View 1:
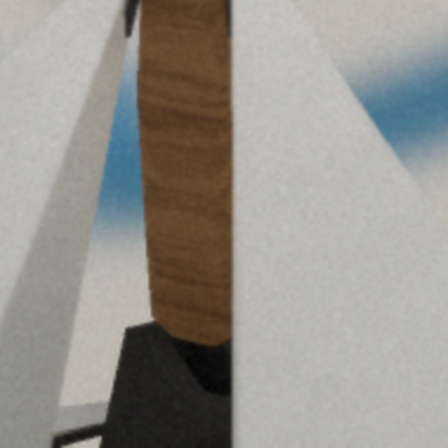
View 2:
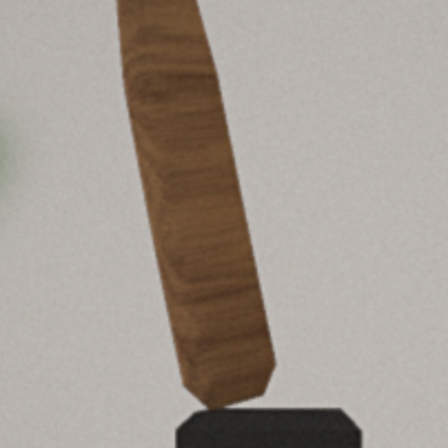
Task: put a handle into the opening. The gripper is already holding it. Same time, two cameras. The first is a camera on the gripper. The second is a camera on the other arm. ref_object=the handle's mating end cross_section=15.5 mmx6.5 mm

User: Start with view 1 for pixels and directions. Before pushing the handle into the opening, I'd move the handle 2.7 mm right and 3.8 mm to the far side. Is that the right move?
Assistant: No. That move goes the wrong way. Swing the handle's tail end 12° right and 5° to the near side, pivoting on its leading end. Twist it 40° clockwise, as seen from its tail end. Move the handle 2.7 mm right and 3.8 mm to the near side. Then push it straight in.
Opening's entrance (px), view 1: [207, 358]
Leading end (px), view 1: [197, 334]
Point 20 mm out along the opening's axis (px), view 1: [229, 285]
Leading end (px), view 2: [236, 402]
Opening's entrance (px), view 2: [267, 410]
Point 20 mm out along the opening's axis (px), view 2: [268, 272]
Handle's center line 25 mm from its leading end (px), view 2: [201, 232]
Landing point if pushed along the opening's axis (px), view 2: [236, 410]
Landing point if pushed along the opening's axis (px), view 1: [196, 338]
